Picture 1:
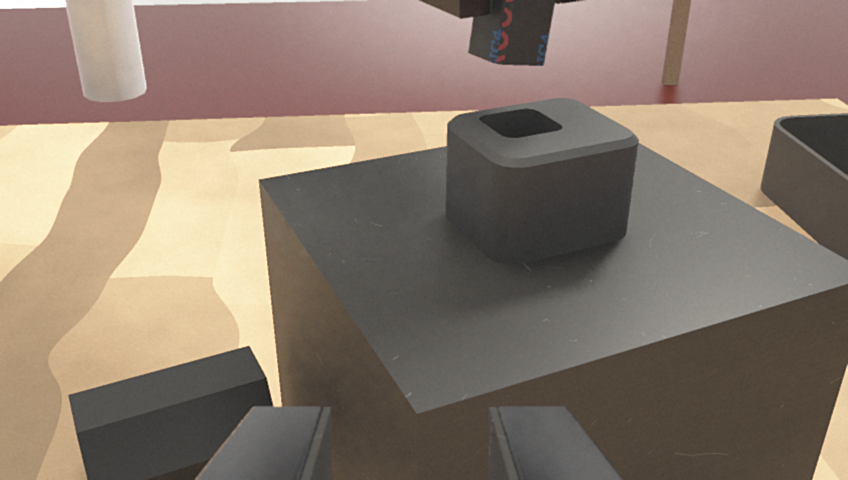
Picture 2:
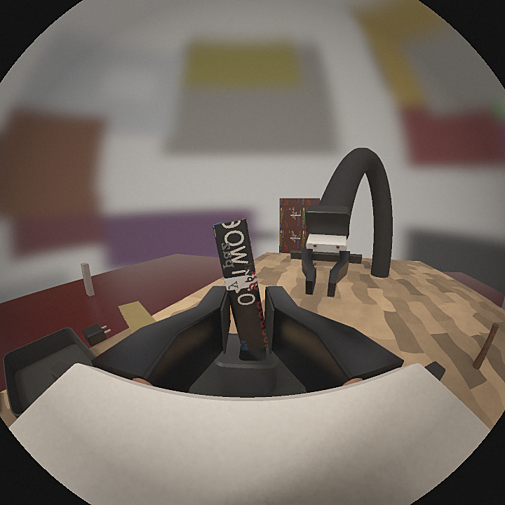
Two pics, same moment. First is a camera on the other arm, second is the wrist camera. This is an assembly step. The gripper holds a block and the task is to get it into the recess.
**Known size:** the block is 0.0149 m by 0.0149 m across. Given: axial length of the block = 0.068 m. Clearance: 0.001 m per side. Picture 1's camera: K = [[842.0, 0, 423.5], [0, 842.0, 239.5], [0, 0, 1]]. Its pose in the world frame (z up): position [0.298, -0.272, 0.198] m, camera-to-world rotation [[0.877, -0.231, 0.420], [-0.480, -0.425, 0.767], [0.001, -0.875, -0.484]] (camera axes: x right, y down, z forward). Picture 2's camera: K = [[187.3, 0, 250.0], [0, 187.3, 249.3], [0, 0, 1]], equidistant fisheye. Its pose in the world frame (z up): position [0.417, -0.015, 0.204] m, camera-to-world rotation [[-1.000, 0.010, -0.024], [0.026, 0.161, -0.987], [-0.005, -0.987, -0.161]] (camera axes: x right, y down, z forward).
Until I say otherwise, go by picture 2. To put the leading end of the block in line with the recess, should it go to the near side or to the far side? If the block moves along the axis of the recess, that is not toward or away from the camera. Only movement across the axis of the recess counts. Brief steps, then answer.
Picture 2: tip at (254, 341), recess at (252, 352)
Picture 1: tip at (505, 59), recess at (520, 122)
Let g be the gap along the axis, d the offset away from picture 2's camera, and s the offset to the right in picture 2
s ≈ 1.1 mm
In picture 2 it looks 6.7 mm out along the axis: 0.76 g + 0.65 d = 6.7
In picture 1 it looks 15.3 mm out along the axis: 0.93 g - 0.3 d - 0.2 s = 15.3
Solving: g = 14.5 mm, d = -6.7 mm
Answer: far side
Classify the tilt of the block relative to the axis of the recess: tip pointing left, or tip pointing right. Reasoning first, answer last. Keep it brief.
Tip at (254, 341)
50 mm back along its center line: (237, 258)
If it were straight, that would be at (254, 256)
The difference has a component of 17.3 px left
At about 2.09 px/mm, that's 17.3 / 2.09 = 8.3 mm
Its rear end leans asin(8.3 / 50) = 10° that way, so its tip points right
Answer: right
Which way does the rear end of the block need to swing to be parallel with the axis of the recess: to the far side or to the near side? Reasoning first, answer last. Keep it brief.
If it were straight, the block would be seen about 53° from end-on
It's seen about 50° from end-on
Its rear end leans 53 - 50 = 3° to the near side, so its tip points to the far side
Answer: far side
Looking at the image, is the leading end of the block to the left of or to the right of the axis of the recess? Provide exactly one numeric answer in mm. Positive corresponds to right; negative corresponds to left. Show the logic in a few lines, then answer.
Tip at (254, 341), recess at (252, 352)
Gap along the axis ≈ 14.5 mm
Pushed straight in, it lands at (254, 359)
Its miss has a component of 1.8 px right
Scale that way ≈ 1.6 px/mm
Offset = 1.8 / 1.6 = 1.1 mm
Answer: 1.1
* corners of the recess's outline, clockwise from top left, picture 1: (474, 116), (532, 107), (568, 129), (507, 139)
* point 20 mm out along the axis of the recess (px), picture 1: (525, 43)
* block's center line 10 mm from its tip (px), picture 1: (512, 17)
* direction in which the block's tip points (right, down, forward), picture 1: [-0.12, 0.92, 0.37]
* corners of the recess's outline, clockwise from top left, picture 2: (240, 344), (265, 344), (266, 361), (238, 360)
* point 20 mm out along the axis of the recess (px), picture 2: (252, 327)
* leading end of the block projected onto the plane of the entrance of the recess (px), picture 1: (502, 115)
